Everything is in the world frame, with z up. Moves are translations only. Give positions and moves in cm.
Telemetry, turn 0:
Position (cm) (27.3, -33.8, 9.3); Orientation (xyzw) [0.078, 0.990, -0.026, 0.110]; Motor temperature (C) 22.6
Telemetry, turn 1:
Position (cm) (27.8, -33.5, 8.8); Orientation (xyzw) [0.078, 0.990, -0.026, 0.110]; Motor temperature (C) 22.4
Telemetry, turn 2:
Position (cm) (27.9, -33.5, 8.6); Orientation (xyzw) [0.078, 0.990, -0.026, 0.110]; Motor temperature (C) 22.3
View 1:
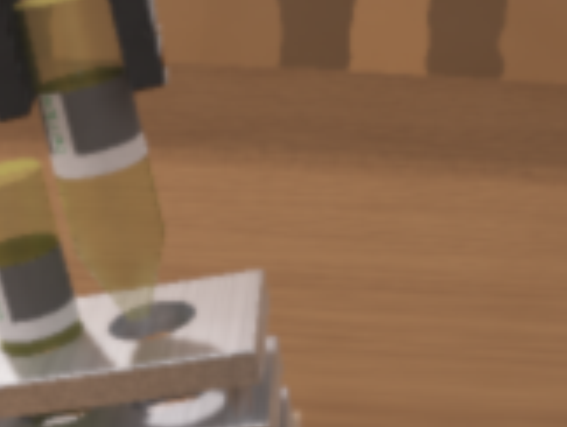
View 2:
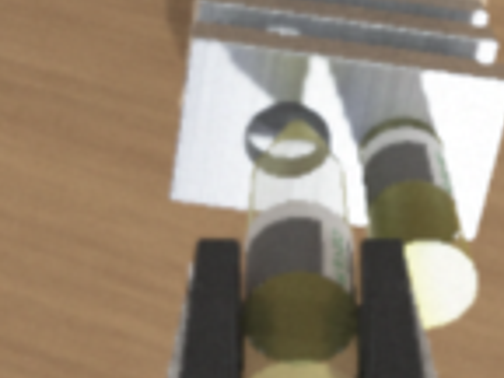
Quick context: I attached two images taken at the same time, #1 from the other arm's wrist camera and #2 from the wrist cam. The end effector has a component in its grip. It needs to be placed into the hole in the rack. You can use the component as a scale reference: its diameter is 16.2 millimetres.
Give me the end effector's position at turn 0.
(27.3, -33.8, 9.3)

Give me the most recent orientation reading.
[0.078, 0.990, -0.026, 0.110]

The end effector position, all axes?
(27.9, -33.5, 8.6)
